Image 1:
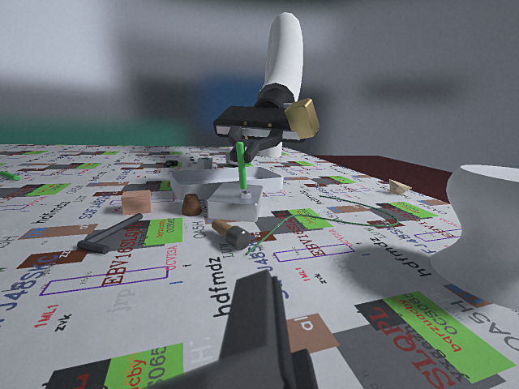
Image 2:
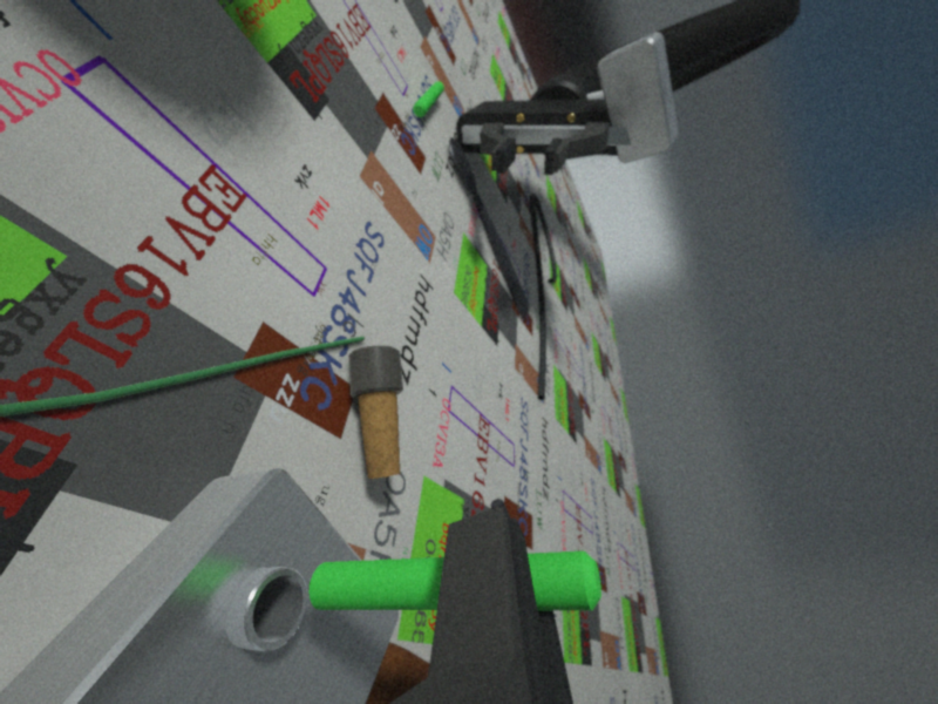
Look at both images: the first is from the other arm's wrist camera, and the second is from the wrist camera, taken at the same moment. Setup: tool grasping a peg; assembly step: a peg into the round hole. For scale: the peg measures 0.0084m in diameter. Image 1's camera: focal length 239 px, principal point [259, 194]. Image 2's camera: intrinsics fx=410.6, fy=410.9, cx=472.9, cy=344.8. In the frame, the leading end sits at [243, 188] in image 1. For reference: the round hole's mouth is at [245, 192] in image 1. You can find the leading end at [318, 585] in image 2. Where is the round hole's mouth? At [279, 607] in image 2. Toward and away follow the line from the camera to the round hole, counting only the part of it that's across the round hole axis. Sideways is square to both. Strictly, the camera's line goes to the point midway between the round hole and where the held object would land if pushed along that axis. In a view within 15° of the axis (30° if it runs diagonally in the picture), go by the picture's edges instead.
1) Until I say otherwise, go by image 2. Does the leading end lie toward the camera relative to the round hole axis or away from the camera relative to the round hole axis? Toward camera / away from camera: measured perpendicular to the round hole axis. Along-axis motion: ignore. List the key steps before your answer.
Image 2: leading end at [318, 585], round hole at [279, 607]
Image 1: leading end at [243, 188], round hole at [245, 192]
Let g be the gap along the axis, d the offset away from image 2's camera, and s the offset downward in image 2
s ≈ -4.0 mm
In image 2 it looks 6.2 mm out along the axis: 0.62 g + 0.78 d + 0.02 s = 6.2
In image 1 it looks 3.7 mm out along the axis: 0.95 g - 0.11 d + 0.29 s = 3.7
Solving: g = 5.5 mm, d = 3.6 mm
Final answer: Away
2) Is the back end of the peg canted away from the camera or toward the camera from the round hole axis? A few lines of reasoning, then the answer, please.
If it were straight, the peg would be seen about 42° from end-on
It's seen about 50° from end-on
Its back end leans 50 - 42 = 8° away from the camera, so its leading end points toward the camera
Final answer: Away
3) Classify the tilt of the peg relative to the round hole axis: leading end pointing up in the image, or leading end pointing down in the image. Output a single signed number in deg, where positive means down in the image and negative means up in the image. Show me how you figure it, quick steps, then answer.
Leading end at [318, 585]
50 mm back along its center line: [563, 580]
If it were straight, that would be at [552, 591]
The difference has a component of 13.4 px up in the image
At about 7.4 px/mm, that's 13.4 / 7.4 = 1.8 mm
Its back end leans asin(1.8 / 50) = 2° that way, so its leading end points down in the image
Final answer: 2
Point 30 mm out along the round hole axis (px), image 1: [246, 167]
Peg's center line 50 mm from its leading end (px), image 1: [240, 147]
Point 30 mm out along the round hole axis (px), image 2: [398, 614]
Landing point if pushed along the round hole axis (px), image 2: [299, 585]
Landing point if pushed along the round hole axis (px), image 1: [243, 193]
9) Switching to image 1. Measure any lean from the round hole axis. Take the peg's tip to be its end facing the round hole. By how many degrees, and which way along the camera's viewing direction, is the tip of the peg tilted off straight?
5° away from the camera
